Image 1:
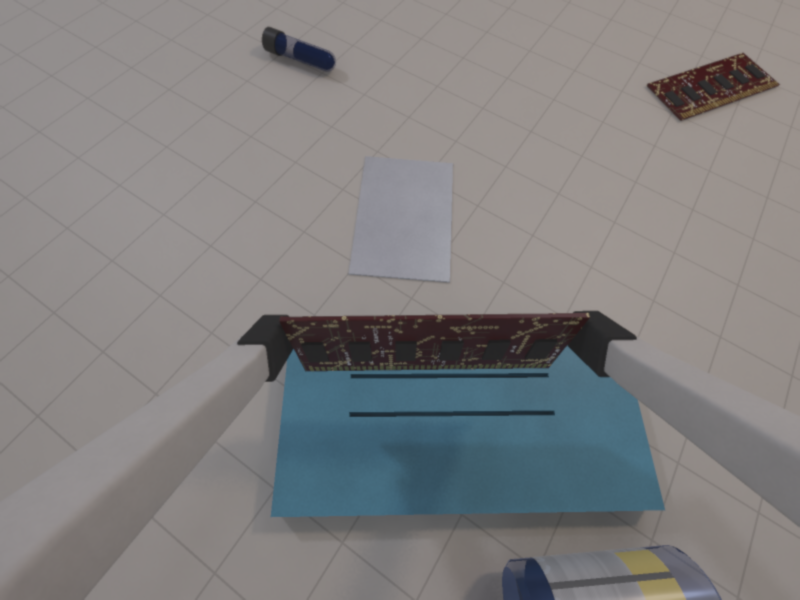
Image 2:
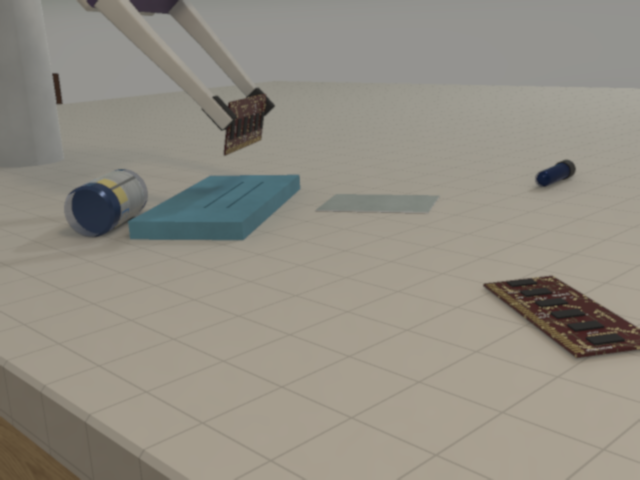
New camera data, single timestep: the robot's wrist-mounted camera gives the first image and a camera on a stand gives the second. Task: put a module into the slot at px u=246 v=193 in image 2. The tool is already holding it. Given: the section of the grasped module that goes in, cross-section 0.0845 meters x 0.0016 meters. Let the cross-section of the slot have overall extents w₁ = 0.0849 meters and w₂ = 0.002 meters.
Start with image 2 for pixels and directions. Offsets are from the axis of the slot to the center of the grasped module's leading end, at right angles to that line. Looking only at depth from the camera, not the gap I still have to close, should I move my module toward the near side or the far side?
Toward the near side.
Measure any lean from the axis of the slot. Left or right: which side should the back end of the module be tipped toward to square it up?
Left
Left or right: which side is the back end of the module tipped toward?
Right
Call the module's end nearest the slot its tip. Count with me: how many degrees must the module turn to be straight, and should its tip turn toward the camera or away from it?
2 degrees, toward the camera.
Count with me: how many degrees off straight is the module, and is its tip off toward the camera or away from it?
2 degrees, away from the camera.
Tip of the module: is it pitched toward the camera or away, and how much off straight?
Away, 2°
